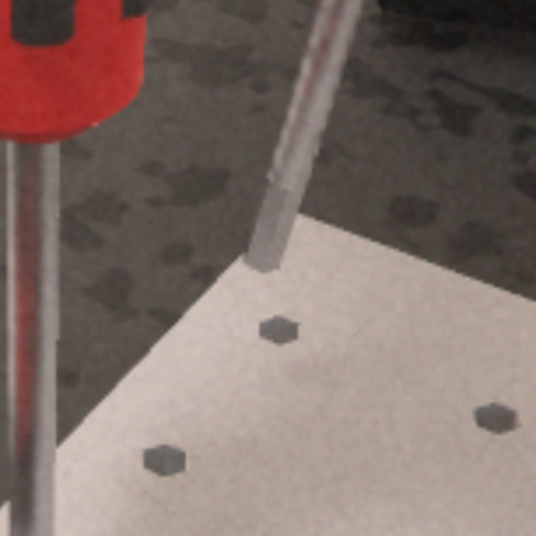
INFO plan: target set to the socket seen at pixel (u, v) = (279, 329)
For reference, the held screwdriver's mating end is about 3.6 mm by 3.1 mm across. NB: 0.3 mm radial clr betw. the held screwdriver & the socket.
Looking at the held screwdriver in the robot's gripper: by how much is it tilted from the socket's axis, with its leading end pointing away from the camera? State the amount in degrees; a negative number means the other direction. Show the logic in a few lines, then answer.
If it were straight, the held screwdriver would be seen about 52° from end-on
It's seen about 48° from end-on
Its back end leans 52 - 48 = 4° nearer to the camera, so its leading end points further from the camera
=> 4
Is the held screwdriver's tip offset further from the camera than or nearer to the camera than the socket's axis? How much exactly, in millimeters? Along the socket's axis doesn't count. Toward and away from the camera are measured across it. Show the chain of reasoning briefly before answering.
Leading end at (260, 261), socket at (279, 329)
Gap along the axis ≈ 15.8 mm
Pushed straight in, it lands at (249, 398)
Its miss has a component of 71.8 px nearer to the camera
Scale that way ≈ 7.05 px/mm
Offset = 71.8 / 7.05 = 10.2 mm
=> Nearer, 10.2 mm
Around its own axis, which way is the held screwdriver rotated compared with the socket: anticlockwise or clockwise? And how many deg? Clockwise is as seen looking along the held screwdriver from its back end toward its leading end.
Unclear from this view: probably between 17° clockwise and 17° anticlockwise. A closer look or another angle would help.
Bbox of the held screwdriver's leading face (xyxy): [242, 247, 278, 274]
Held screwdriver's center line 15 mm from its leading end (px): (301, 130)
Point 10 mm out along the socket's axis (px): (287, 245)
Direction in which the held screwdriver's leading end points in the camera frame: [-0.14, 0.75, 0.64]
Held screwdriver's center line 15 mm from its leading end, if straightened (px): (272, 117)
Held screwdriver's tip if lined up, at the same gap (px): (291, 194)
